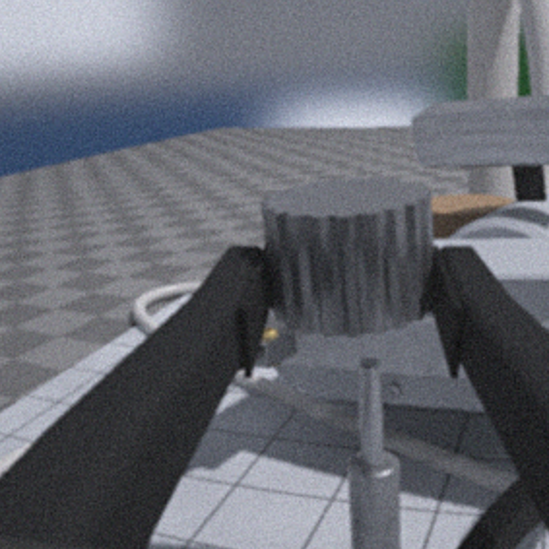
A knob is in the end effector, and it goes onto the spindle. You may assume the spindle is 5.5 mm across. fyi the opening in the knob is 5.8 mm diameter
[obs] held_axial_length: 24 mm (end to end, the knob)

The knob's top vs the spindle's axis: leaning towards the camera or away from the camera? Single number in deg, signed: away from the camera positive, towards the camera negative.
-2
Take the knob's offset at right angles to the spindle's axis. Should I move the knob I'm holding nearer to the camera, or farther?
I should move it farther.
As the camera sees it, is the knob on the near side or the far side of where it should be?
the near side
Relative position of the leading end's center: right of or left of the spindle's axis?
Left
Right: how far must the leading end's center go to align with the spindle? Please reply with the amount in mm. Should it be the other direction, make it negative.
+3
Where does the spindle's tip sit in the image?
[369, 361]
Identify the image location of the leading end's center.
[353, 304]
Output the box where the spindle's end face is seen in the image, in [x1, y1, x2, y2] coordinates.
[359, 357, 378, 365]
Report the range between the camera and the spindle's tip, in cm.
17.1 cm
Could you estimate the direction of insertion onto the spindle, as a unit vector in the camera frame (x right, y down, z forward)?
[0.04, 0.98, 0.17]
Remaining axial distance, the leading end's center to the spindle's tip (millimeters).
17 mm
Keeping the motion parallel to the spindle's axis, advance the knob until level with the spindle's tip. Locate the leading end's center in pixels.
[357, 377]
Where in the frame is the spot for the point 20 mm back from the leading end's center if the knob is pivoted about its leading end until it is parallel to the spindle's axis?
[349, 212]
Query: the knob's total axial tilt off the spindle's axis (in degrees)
3°
